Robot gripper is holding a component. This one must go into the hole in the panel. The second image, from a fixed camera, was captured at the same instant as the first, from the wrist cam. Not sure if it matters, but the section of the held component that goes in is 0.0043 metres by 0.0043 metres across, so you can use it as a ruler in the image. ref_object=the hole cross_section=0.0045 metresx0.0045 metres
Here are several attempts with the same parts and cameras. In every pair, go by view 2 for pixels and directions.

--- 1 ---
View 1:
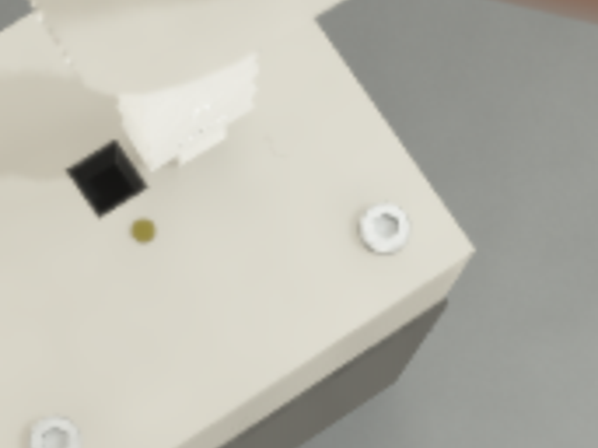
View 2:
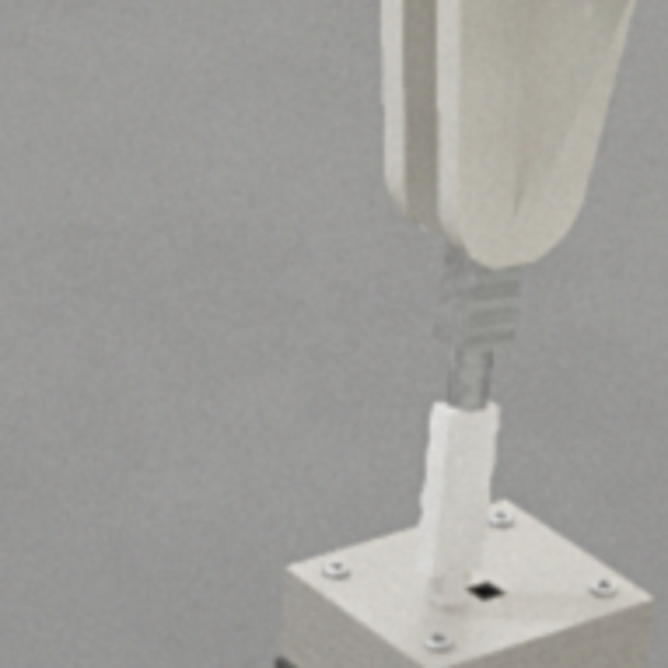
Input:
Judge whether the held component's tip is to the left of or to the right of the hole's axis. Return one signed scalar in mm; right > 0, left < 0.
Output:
-6.1
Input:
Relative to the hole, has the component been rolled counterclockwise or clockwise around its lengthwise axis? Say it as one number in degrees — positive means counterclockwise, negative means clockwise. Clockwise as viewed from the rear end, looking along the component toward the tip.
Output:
-2
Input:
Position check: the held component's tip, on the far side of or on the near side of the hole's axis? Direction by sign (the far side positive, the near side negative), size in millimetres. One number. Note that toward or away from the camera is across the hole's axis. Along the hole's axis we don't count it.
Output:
-4.8
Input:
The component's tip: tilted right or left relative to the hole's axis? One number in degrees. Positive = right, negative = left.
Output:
-1
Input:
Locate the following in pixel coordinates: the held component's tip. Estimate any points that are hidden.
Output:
[444, 599]

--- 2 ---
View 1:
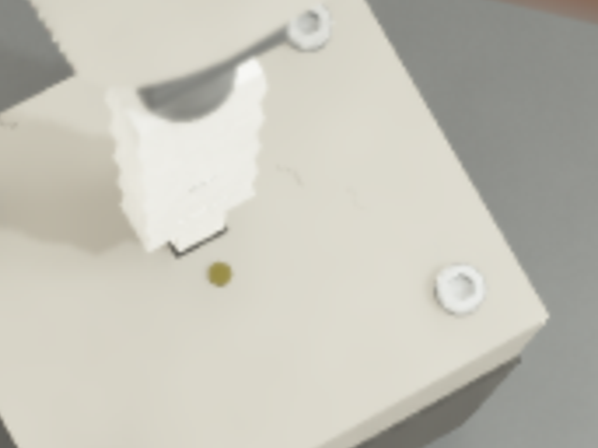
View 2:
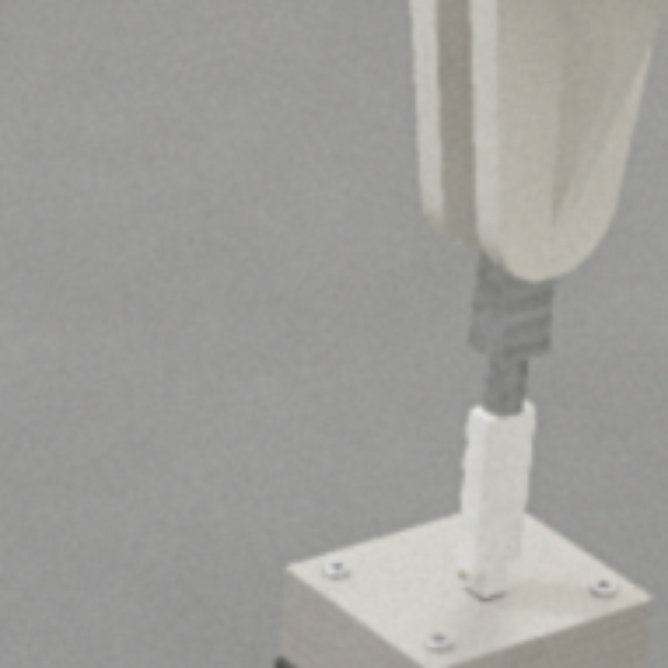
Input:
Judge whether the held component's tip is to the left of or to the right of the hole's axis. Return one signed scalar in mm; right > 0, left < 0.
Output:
0.0
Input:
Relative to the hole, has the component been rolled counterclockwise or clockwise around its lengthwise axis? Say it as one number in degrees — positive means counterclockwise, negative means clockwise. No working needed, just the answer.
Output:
0
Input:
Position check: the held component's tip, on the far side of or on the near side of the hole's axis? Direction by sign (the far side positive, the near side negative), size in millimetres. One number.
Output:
0.0
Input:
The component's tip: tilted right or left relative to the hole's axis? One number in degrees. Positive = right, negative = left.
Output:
0
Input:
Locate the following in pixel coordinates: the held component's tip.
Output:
[485, 590]
